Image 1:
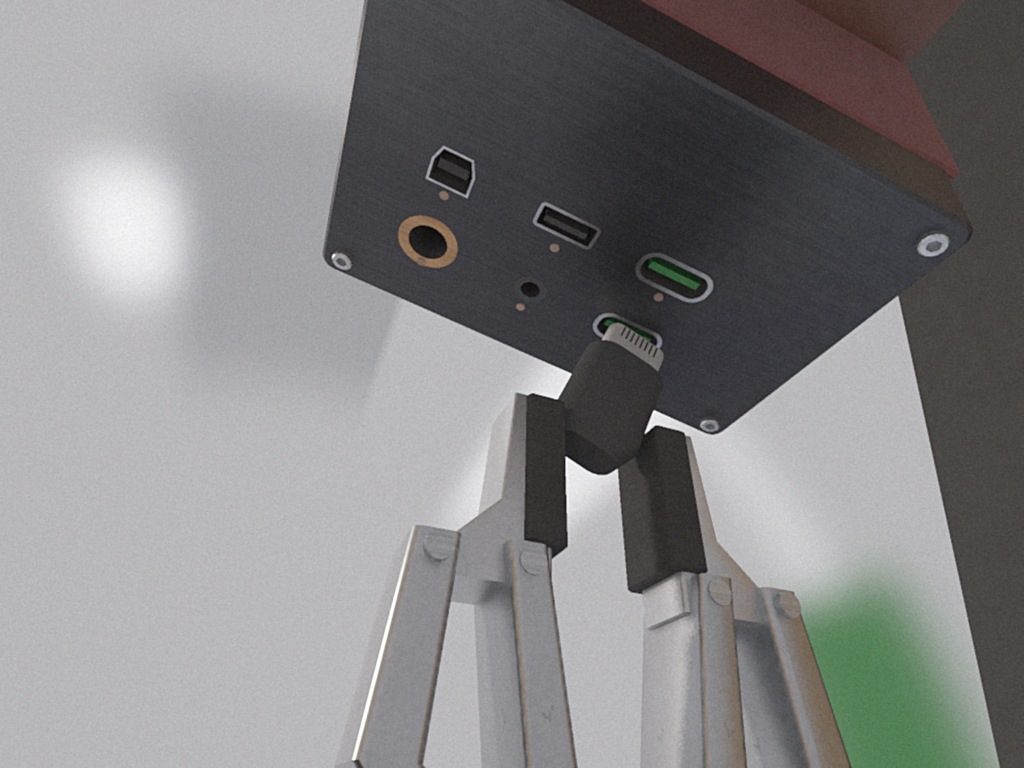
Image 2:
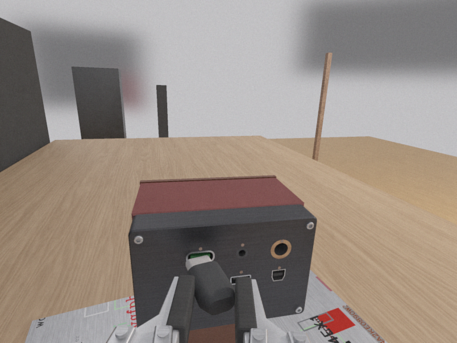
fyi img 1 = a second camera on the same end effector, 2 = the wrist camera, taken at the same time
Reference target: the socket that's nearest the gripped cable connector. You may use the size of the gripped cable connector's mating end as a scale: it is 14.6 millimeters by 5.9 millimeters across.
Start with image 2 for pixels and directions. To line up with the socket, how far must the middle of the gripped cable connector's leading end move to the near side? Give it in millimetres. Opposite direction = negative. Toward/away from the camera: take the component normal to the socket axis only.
0.4
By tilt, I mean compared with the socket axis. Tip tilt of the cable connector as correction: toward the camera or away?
As correction, the tip should be tilted 2° away from the camera.
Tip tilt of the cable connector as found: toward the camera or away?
As found, the tip is tilted 2° toward the camera.
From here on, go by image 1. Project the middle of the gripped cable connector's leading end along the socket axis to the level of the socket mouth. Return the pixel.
x=636, y=336
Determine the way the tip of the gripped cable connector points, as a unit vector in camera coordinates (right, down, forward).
[0.41, -0.63, 0.65]
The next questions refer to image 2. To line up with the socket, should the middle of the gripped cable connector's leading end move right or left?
Right
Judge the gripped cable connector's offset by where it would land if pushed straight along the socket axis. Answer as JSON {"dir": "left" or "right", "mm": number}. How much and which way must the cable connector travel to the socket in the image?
{"dir": "right", "mm": 2.1}
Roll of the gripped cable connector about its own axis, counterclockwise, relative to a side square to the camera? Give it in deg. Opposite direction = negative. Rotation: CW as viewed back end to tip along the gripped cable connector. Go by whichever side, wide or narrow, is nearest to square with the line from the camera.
-24
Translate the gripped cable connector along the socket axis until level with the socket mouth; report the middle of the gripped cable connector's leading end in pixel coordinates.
x=197, y=258
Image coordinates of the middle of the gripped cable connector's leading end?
x=197, y=261
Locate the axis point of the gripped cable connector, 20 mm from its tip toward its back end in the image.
x=209, y=283
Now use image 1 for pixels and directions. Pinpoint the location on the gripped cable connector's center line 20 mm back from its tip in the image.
x=609, y=398
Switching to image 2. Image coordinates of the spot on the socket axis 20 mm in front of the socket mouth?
x=204, y=280
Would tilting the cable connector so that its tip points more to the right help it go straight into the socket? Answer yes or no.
yes
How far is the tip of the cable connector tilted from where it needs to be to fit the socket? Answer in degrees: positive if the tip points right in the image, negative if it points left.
-13°
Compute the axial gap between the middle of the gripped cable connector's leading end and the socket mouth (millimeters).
2.6
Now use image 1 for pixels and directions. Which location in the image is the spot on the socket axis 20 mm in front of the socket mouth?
x=618, y=397
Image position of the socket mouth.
x=627, y=334
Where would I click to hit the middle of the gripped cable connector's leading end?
x=635, y=343
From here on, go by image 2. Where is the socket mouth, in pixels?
x=200, y=257
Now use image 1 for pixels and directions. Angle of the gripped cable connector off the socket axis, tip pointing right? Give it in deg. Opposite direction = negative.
12
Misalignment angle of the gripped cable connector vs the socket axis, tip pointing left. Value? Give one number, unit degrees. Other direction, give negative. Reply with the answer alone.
-12
